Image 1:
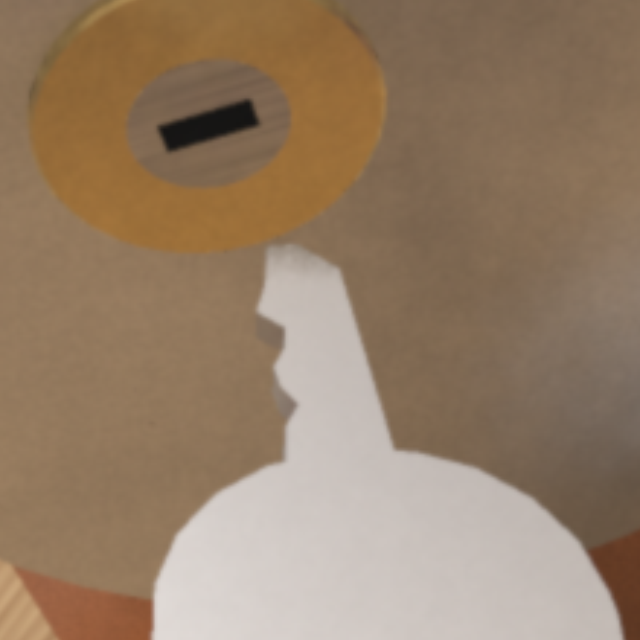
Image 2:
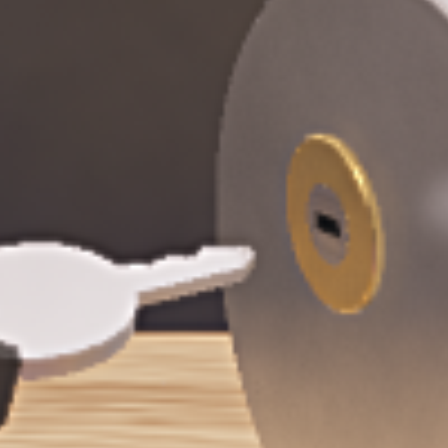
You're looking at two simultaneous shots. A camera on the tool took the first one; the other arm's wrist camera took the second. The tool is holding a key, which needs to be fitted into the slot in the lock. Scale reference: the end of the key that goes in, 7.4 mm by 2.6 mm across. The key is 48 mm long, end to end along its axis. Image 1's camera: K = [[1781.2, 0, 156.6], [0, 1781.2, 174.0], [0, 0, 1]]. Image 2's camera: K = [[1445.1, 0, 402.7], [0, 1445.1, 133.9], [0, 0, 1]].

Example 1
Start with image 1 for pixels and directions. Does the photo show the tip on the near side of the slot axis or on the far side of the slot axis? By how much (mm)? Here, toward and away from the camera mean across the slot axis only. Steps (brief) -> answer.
Image 1: tip at (280, 258), slot at (208, 125)
Image 2: tip at (249, 257), slot at (327, 224)
Let g be the gap along the axis, d the offset away from image 1's camera, and s the offset to the right in image 1
s ≈ 3.6 mm
In image 1 it looks 10.6 mm out along the axis: 0.64 g + 0.77 d - 0.02 s = 10.6
In image 2 it looks 2.3 mm across the axis (down is positive): 0.9 d + 0.44 s = 2.3
Solving: g = 15.7 mm, d = 0.8 mm
So: Far side, 0.8 mm

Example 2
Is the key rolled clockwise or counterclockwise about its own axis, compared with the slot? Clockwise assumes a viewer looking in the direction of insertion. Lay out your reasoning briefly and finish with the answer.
Across its tip, its midline runs from (265, 259) to (295, 256)
Matched to the slot, that would run from (266, 262) to (294, 253)
So it's rolled about 18° clockwise
So: Clockwise

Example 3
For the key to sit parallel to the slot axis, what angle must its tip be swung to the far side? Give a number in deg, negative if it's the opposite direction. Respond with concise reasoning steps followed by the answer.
If it were straight, the key would be seen about 44° from end-on
It's seen about 44° from end-on
Its back end leans 44 - 44 = 0°
So: 0
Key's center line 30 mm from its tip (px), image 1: (368, 586)
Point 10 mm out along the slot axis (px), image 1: (222, 207)
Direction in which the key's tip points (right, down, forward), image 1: [-0.13, -0.64, 0.76]
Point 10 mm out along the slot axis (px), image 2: (271, 236)
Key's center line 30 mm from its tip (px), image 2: (63, 301)
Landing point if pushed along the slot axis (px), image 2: (338, 237)
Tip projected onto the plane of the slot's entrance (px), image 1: (254, 125)
